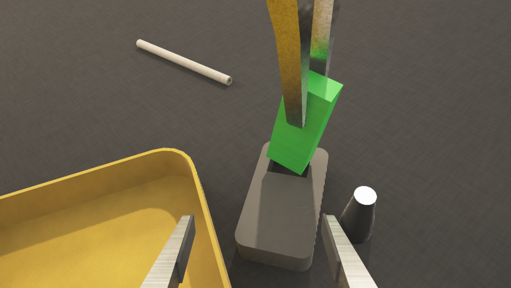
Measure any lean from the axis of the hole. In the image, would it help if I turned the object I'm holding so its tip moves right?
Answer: Yes
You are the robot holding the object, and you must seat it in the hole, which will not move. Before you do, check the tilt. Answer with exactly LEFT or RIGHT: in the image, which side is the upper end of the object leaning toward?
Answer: RIGHT
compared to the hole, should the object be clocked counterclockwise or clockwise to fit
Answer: counterclockwise
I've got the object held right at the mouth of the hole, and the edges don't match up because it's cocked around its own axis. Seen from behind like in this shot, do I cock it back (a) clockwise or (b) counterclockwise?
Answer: b
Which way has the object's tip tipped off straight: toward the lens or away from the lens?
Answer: Toward the lens, by 3°.
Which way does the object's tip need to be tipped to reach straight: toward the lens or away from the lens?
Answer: Away from the lens, by 3°.
